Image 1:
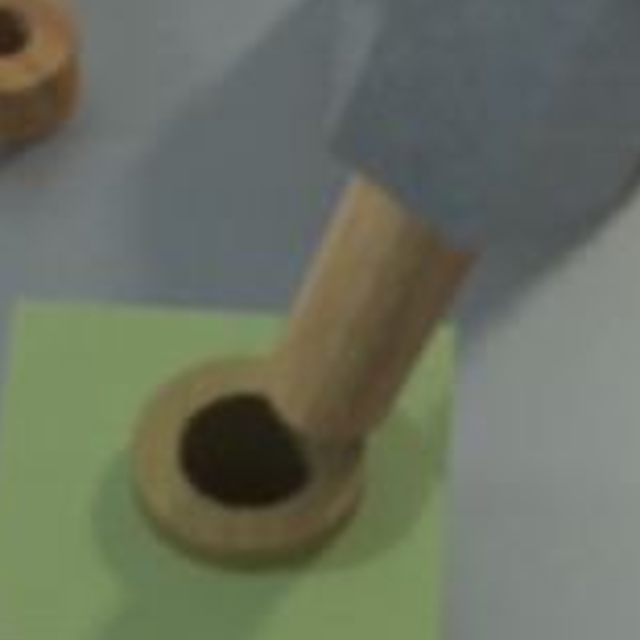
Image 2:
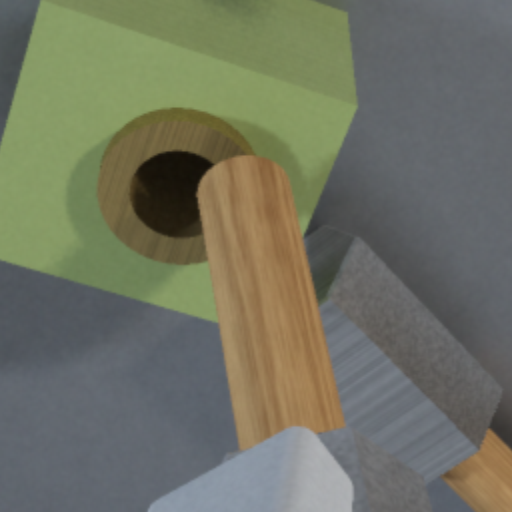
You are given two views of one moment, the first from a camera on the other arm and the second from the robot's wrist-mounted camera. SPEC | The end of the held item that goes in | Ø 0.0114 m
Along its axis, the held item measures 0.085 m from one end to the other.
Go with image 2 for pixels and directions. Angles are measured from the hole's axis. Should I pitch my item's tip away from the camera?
Yes.
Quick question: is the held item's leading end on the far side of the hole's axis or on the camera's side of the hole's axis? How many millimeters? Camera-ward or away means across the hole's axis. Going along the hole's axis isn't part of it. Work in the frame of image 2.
Camera's side, 3.3 mm
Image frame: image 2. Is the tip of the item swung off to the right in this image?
No.
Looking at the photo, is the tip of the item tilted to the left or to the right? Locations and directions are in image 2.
To the left.
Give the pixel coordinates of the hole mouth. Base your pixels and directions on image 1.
[248, 450]
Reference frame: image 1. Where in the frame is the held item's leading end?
[331, 380]
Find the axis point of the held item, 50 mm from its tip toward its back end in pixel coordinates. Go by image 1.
[483, 88]
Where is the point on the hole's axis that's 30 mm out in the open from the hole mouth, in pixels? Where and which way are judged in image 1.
[248, 232]
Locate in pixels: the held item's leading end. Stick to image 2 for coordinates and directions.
[244, 191]
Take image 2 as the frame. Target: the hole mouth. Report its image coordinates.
[179, 195]
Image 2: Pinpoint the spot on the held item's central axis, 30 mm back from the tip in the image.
[279, 372]
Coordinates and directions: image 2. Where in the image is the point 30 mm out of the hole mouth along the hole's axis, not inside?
[165, 327]
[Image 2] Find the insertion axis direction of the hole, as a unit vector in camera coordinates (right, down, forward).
[-0.06, -0.58, 0.81]
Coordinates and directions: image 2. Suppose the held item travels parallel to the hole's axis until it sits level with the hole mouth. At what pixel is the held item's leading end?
[244, 176]
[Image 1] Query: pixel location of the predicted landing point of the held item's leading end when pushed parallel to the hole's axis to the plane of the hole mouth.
[330, 406]
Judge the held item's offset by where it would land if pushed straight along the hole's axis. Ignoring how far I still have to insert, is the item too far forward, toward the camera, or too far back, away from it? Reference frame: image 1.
It's too far back.
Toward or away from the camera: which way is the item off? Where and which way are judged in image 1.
Away from the camera
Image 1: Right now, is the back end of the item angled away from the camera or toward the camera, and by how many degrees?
Toward the camera, 10 degrees
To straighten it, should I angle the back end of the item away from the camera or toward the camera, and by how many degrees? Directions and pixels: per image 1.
Away from the camera, 10 degrees
